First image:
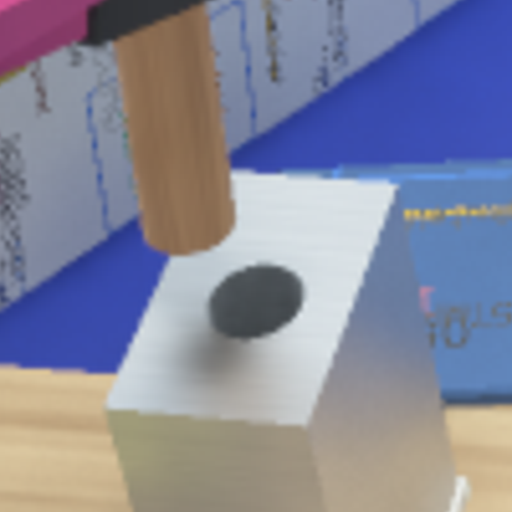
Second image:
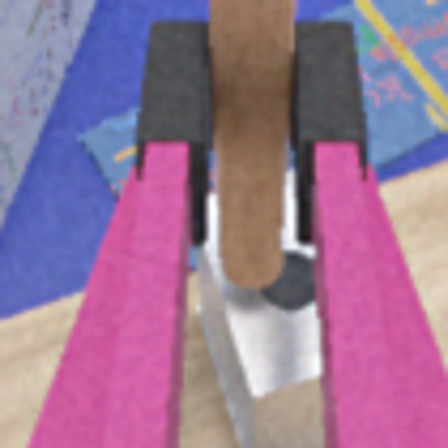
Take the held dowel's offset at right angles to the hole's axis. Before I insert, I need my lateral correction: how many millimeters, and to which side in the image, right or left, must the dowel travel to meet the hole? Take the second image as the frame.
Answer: 6.4 mm, right

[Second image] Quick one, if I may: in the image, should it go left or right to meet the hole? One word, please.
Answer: right

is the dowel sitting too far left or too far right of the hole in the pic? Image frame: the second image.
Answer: too far left

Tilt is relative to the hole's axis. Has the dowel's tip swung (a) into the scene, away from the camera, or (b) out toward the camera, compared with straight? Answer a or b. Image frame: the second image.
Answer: b

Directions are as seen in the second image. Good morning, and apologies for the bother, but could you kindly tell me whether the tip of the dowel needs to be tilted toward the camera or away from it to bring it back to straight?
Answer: Away
